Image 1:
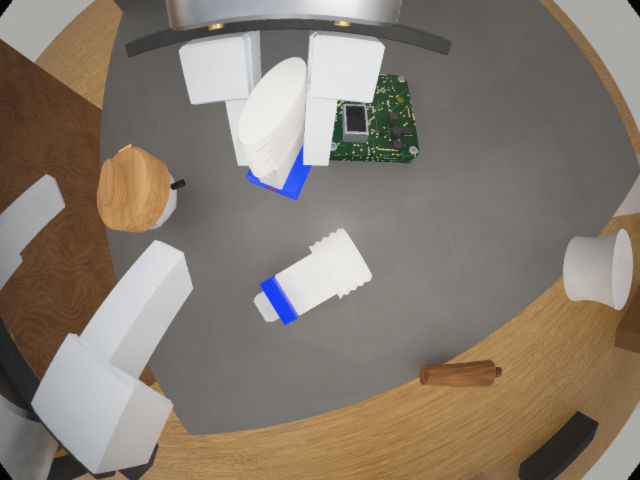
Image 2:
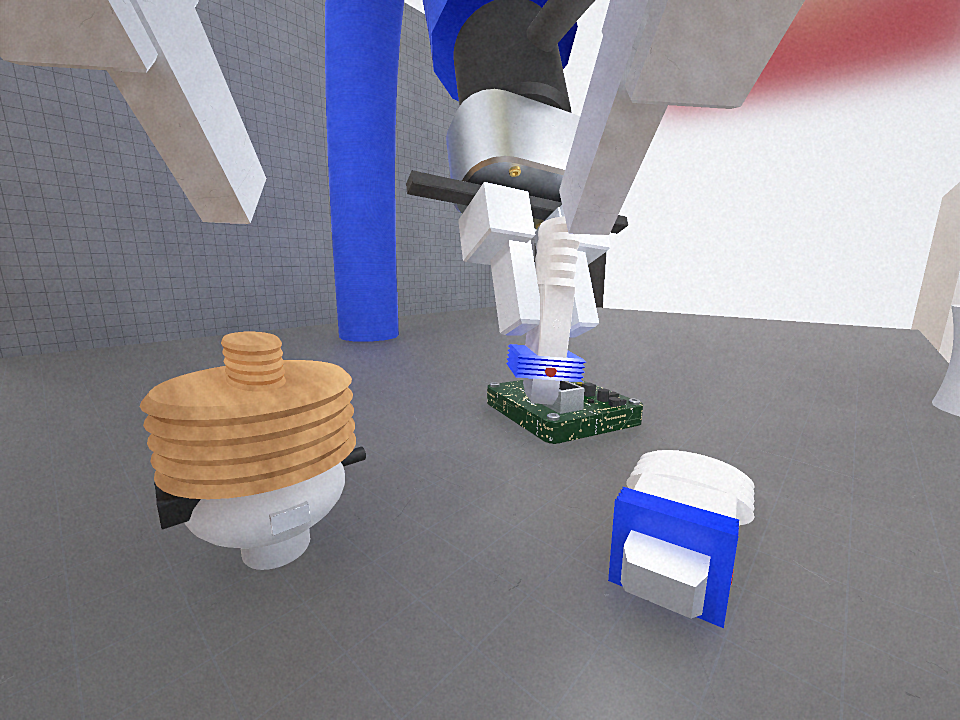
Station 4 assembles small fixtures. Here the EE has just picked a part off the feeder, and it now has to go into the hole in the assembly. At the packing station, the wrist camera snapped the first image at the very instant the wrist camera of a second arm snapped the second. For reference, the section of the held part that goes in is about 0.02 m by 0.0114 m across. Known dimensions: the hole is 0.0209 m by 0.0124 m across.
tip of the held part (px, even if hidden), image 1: (284, 173)
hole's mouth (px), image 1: (356, 118)
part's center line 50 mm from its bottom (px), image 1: (278, 132)
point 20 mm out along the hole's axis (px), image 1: (359, 101)
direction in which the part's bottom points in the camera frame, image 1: [-0.09, 0.07, 0.99]
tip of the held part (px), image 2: (538, 398)
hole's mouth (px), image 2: (559, 384)
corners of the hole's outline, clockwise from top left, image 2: (541, 380), (557, 378), (579, 387), (561, 390)
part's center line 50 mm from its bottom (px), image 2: (552, 284)
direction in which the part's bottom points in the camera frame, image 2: [-0.09, 0.98, 0.17]
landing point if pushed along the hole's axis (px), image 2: (537, 421)
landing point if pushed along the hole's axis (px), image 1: (287, 178)
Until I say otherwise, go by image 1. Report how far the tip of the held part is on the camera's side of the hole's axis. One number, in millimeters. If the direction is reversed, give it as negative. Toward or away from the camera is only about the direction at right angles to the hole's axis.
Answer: 45
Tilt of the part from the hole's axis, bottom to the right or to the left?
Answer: left
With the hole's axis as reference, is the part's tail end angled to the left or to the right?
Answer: right
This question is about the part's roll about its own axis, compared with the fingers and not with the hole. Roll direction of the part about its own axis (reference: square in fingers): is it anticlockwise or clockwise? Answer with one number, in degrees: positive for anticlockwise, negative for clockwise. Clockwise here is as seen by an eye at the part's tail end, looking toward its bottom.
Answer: -22
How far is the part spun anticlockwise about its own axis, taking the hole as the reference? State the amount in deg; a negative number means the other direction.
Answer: -22
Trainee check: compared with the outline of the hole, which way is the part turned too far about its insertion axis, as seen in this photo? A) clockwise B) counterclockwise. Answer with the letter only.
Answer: A
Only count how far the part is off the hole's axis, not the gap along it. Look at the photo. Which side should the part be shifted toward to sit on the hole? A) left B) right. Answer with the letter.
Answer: B
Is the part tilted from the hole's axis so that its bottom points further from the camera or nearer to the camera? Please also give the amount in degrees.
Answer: 0 deg
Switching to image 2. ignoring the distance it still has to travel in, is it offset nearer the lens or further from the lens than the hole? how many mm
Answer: nearer the lens, 63 mm
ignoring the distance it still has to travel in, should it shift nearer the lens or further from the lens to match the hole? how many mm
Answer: further from the lens, 63 mm
